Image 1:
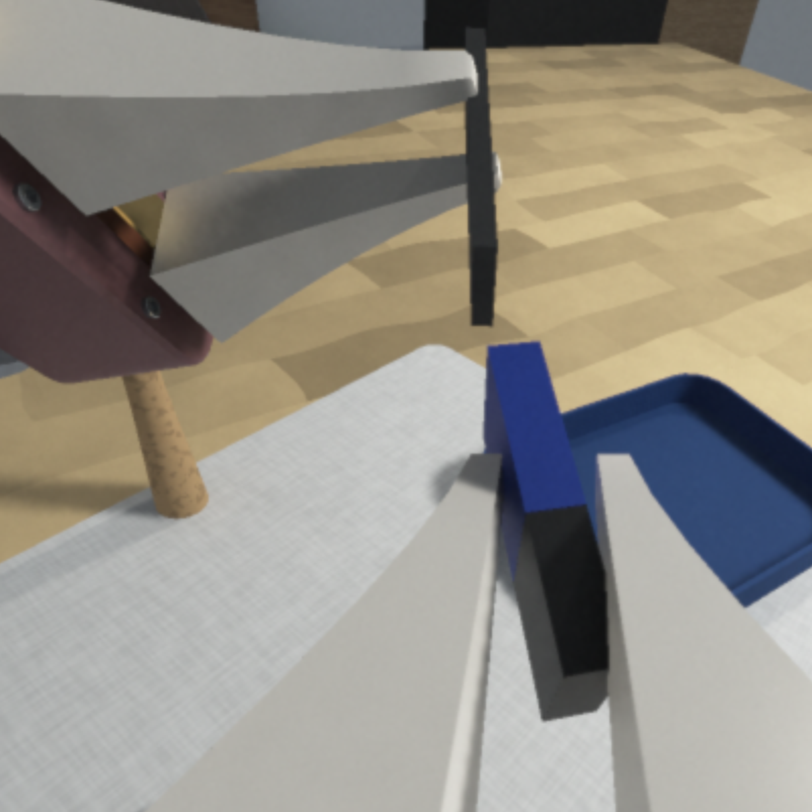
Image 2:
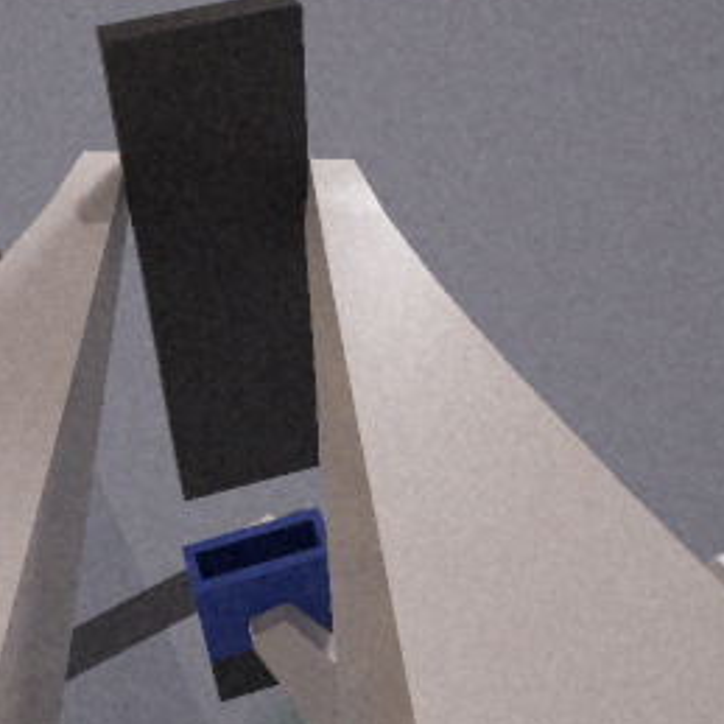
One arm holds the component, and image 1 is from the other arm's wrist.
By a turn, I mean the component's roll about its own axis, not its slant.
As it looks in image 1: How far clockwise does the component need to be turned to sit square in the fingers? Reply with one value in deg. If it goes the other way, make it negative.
-16
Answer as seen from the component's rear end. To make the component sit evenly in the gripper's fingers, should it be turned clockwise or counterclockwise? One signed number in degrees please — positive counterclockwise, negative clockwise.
-16
